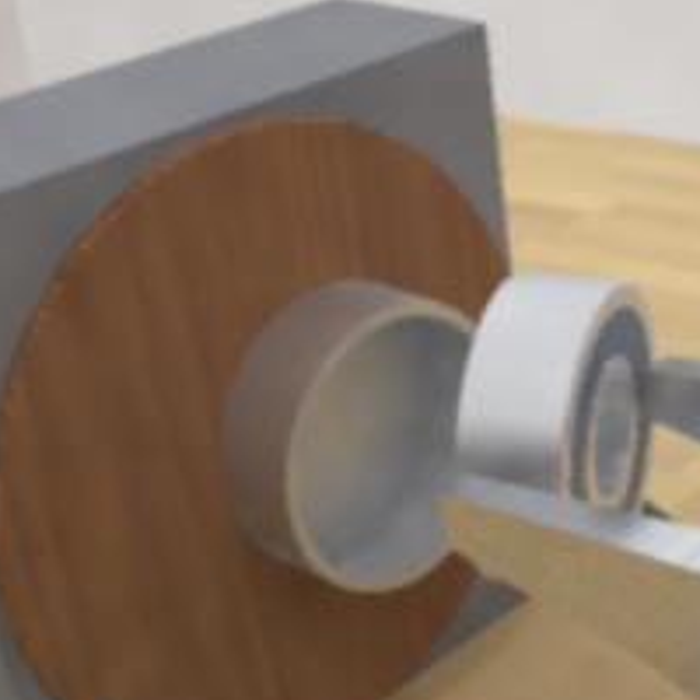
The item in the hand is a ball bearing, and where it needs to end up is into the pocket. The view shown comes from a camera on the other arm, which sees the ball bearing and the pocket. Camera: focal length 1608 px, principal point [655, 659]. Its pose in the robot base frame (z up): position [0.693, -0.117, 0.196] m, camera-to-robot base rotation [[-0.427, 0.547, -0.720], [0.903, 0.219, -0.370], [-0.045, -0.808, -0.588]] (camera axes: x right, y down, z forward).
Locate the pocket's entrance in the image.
[403, 450]
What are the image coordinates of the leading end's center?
[515, 427]
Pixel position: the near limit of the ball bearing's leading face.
[462, 391]
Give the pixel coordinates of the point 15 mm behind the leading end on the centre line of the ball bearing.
[610, 439]
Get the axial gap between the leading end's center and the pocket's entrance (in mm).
37 mm
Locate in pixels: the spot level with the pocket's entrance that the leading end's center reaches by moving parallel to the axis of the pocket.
[349, 368]
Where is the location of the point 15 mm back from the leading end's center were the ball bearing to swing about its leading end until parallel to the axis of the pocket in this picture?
[591, 454]
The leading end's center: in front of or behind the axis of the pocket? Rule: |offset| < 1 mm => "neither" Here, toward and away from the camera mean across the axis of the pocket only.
in front
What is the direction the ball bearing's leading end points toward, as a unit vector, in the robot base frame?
[0.15, -0.99, 0.02]
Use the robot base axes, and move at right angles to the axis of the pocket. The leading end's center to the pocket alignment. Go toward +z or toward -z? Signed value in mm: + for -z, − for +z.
19
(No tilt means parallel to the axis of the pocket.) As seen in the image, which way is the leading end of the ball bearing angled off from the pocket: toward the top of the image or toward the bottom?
bottom
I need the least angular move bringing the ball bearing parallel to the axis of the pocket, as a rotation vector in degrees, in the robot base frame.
[1, 0, -22]
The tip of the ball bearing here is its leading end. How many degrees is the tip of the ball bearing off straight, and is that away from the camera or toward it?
18°, toward the camera
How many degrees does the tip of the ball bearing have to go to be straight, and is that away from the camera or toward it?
18°, away from the camera
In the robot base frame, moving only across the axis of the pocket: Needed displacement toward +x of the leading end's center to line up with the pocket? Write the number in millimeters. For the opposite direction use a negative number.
-8
